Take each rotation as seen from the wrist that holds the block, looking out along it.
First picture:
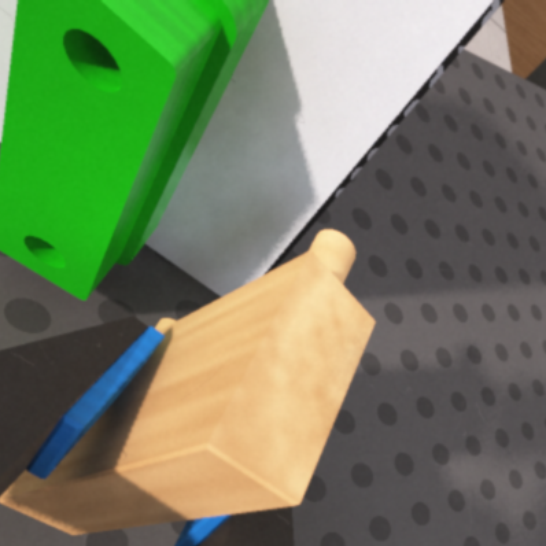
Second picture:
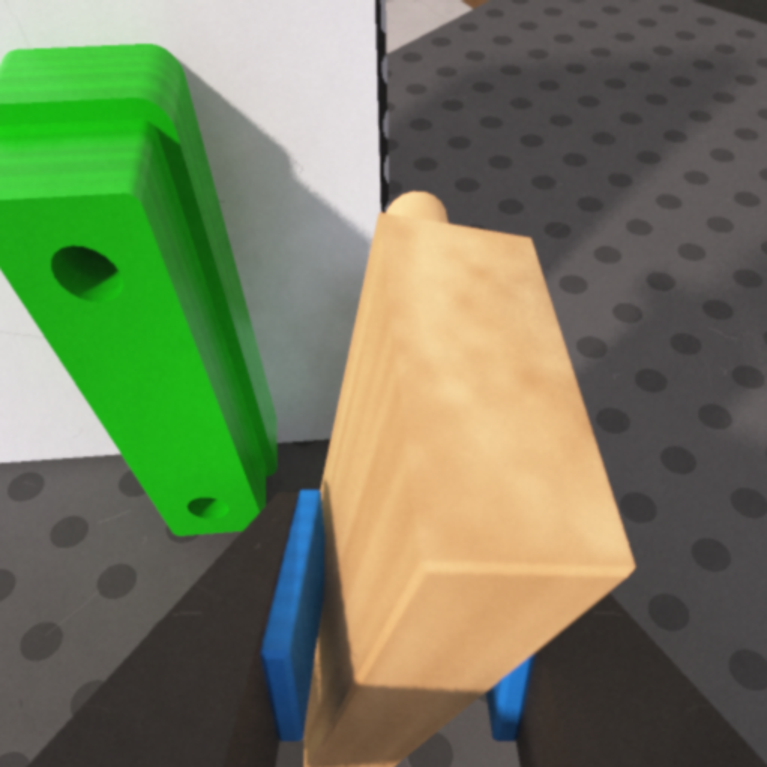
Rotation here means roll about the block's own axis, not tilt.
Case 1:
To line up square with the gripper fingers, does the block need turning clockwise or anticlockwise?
anticlockwise
